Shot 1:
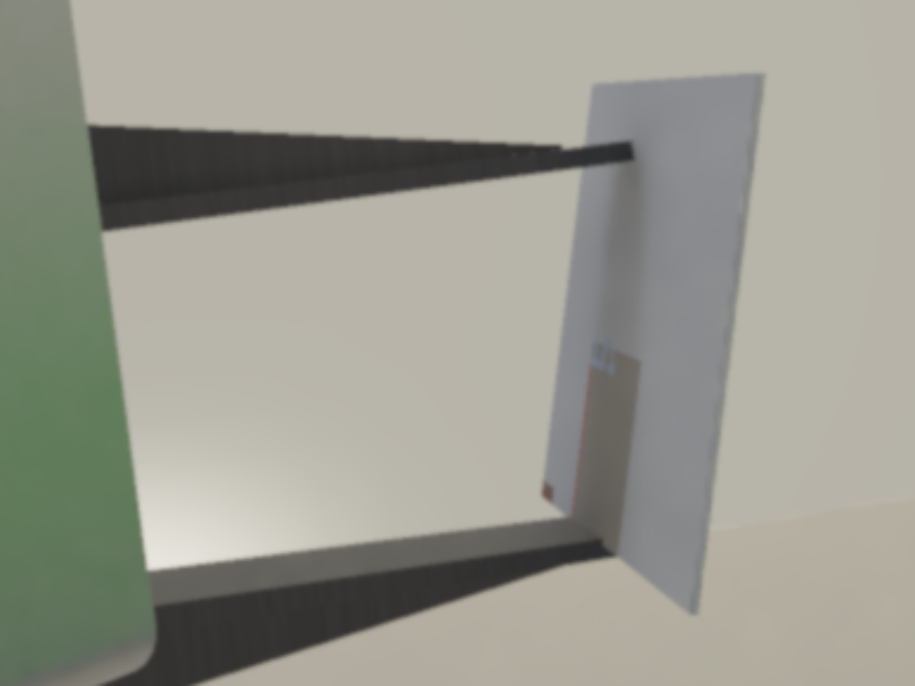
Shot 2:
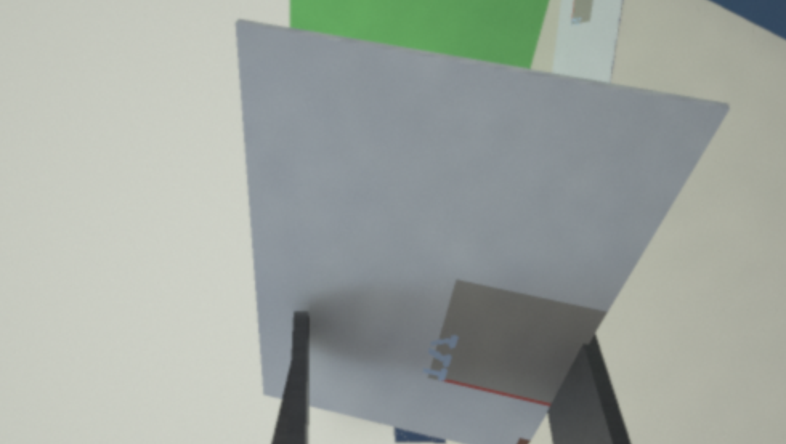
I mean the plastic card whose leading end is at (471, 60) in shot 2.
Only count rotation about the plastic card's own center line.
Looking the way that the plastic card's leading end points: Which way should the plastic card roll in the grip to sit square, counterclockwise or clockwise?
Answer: Clockwise
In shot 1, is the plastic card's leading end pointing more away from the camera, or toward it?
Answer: Toward
